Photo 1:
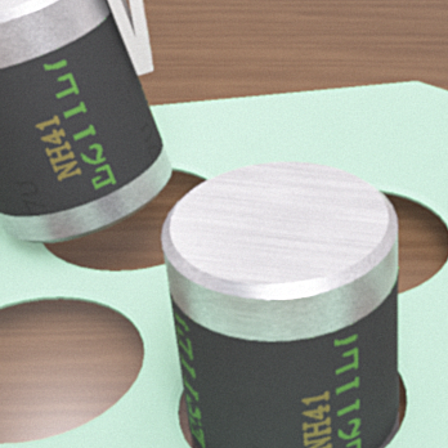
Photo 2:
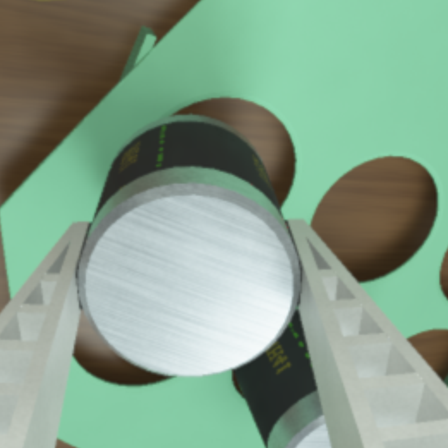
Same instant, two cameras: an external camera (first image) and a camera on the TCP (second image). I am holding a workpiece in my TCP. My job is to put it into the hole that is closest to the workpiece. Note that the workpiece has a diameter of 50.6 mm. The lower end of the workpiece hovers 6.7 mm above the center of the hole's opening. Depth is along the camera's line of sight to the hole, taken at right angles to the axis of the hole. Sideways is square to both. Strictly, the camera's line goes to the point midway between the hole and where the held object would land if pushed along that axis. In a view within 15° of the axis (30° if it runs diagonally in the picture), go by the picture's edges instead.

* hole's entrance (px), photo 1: (133, 212)
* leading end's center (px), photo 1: (89, 198)
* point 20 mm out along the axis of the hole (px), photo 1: (124, 154)
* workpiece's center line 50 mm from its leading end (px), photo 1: (21, 39)
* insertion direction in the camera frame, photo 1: [0.00, 0.81, 0.58]
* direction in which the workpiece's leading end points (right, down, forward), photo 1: [0.23, 0.84, 0.50]
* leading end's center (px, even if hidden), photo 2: (187, 191)
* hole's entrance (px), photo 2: (218, 177)
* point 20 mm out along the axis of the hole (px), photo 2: (235, 207)
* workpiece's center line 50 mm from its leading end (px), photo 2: (188, 263)
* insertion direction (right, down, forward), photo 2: [-0.24, -0.34, 0.91]
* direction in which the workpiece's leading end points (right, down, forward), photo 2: [-0.03, -0.22, 0.97]
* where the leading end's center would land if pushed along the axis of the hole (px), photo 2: (183, 181)
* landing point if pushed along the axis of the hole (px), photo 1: (93, 218)

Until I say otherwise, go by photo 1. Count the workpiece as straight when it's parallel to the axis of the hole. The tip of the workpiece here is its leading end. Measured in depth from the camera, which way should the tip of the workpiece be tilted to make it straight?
Away from the camera

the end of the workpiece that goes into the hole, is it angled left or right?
right

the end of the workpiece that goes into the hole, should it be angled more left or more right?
left
